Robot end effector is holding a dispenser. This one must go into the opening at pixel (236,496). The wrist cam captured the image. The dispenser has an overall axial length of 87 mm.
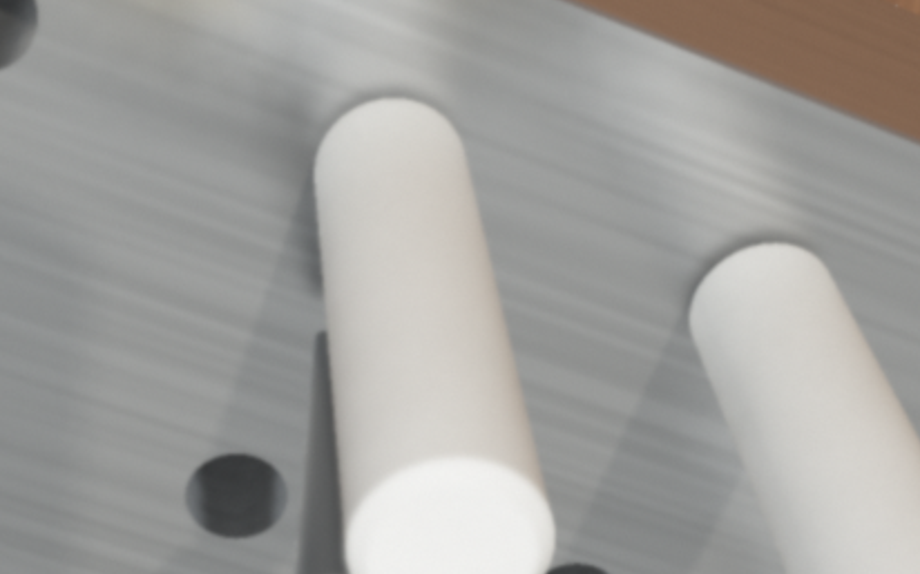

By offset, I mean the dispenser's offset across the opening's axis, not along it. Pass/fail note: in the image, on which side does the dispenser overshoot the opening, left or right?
Right
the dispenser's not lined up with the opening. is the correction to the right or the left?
to the left
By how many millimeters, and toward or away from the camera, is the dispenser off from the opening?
17.2 mm toward the camera.
